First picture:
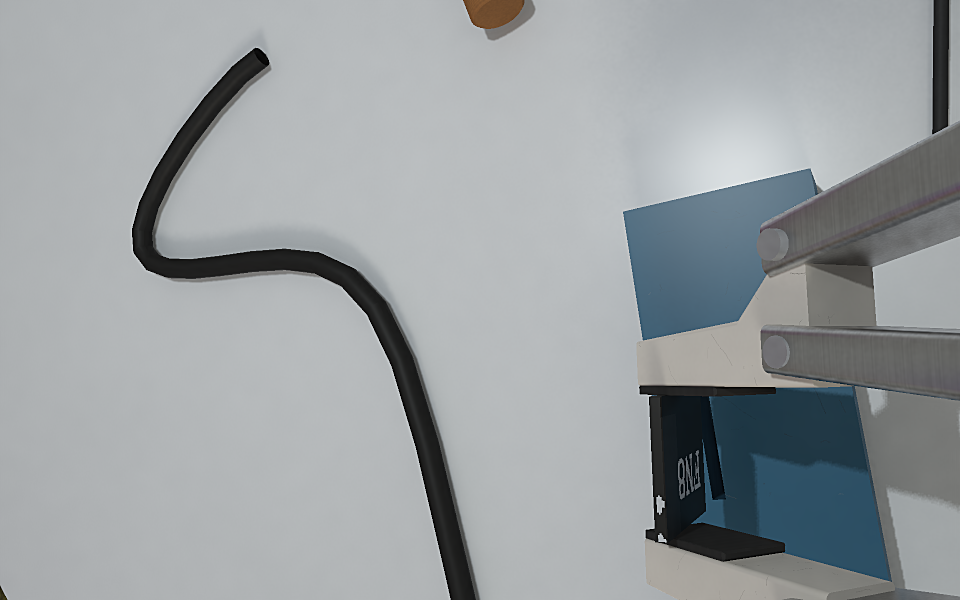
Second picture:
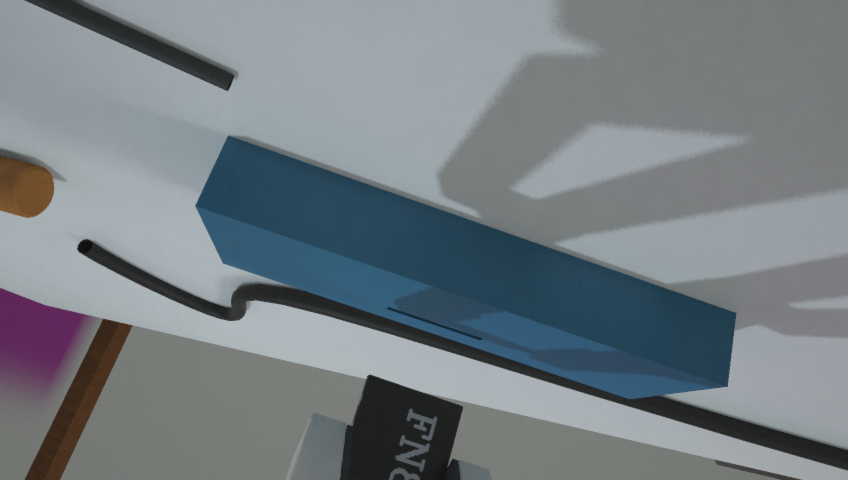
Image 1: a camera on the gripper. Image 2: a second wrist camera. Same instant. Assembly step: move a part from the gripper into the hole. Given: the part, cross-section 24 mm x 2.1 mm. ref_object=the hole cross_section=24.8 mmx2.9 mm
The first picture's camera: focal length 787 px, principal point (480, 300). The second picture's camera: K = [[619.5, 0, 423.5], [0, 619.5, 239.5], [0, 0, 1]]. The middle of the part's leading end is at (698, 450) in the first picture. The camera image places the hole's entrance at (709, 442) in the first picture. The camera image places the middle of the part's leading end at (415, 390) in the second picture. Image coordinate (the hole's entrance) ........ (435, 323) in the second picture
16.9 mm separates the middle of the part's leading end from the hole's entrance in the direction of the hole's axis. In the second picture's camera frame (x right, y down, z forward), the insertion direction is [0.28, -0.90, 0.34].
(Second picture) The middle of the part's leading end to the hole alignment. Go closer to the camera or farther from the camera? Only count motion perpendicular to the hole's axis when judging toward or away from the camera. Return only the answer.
Farther
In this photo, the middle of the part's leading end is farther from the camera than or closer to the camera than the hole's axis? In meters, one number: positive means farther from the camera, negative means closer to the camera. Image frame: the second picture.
-0.0008
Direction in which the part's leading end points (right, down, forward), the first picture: [0.45, 0.07, 0.89]
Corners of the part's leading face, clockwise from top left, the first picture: (689, 390), (700, 390), (706, 510), (695, 510)
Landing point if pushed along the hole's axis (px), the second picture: (435, 323)
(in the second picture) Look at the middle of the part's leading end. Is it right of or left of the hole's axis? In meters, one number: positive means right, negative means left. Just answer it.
0.0001
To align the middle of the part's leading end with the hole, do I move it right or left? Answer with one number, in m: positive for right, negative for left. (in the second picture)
-0.0001
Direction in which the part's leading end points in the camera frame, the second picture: [0.28, -0.90, 0.34]
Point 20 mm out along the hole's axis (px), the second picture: (411, 403)
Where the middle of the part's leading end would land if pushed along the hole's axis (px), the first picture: (713, 442)
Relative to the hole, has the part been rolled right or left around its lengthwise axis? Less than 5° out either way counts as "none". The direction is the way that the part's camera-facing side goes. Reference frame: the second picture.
Right
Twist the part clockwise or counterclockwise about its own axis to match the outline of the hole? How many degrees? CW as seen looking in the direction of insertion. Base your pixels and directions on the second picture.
Counterclockwise, 6.4°
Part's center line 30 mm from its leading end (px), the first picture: (660, 467)
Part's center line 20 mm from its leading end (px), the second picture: (390, 477)
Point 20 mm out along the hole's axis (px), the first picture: (690, 451)
